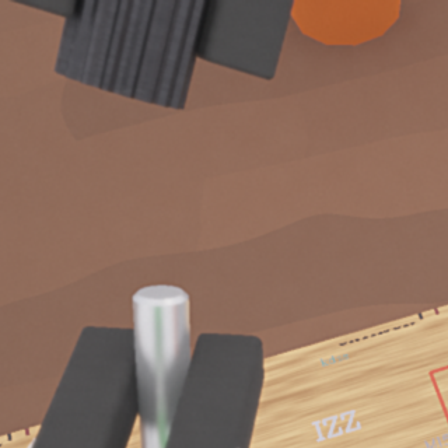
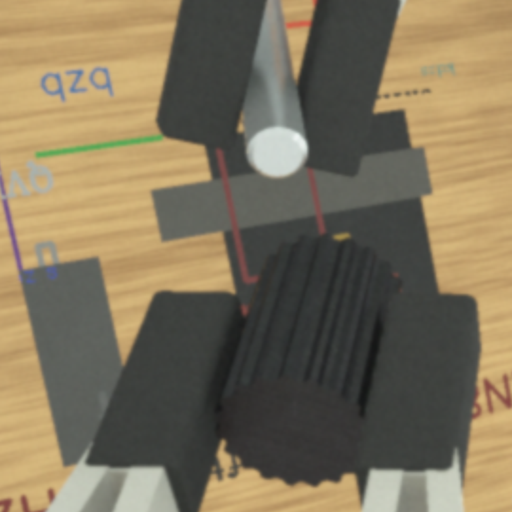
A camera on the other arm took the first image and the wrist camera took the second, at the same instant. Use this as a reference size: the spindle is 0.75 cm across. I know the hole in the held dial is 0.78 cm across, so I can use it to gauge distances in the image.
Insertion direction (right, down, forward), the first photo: [-0.05, 0.92, 0.38]
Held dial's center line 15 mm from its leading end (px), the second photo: [308, 382]
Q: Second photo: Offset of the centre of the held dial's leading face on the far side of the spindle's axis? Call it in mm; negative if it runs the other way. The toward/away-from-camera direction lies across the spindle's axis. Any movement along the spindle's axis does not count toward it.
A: +1.3
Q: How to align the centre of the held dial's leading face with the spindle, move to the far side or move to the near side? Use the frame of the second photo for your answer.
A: Near side
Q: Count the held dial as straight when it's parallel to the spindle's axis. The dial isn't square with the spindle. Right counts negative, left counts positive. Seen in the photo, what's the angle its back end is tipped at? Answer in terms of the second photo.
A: 16°
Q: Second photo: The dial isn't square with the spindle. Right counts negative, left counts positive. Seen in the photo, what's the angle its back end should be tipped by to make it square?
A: -16°
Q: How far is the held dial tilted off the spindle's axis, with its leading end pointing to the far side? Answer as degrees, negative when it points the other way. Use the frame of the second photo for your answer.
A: -1
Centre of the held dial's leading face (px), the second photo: [332, 289]
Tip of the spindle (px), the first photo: [160, 292]
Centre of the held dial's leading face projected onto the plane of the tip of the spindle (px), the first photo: [130, 291]
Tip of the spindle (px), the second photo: [277, 155]
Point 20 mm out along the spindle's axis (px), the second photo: [291, 249]
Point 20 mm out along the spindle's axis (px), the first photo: [154, 145]
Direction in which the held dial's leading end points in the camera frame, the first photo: [-0.30, 0.92, 0.25]
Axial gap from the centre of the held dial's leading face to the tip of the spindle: 26.8 mm
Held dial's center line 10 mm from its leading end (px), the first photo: [138, 10]
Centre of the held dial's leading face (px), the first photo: [120, 90]
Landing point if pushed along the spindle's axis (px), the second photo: [309, 160]
